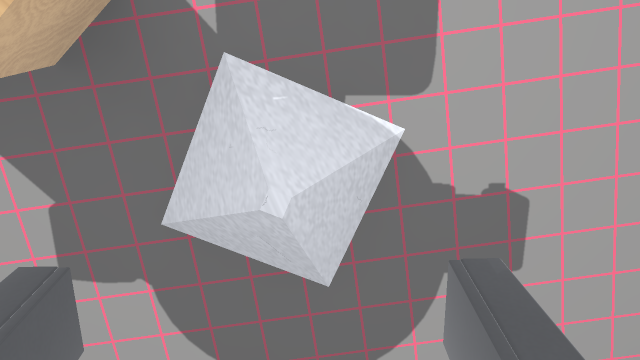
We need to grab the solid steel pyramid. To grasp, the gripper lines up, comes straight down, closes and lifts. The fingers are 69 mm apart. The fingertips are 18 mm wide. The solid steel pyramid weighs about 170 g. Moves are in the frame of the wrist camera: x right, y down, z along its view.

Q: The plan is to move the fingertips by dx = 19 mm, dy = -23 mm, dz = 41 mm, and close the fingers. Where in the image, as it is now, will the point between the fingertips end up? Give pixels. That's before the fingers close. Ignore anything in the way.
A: (352, 182)

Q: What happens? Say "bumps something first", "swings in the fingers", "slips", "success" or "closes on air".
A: bumps something first
